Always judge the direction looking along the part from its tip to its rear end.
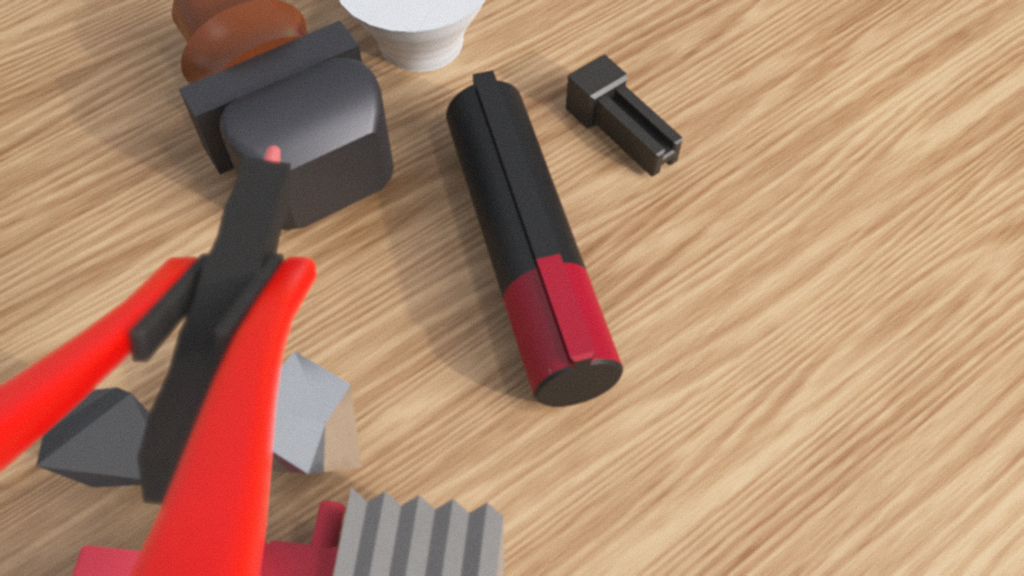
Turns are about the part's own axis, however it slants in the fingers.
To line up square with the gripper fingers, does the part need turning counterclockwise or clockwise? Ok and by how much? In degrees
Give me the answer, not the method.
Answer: Clockwise, 10°
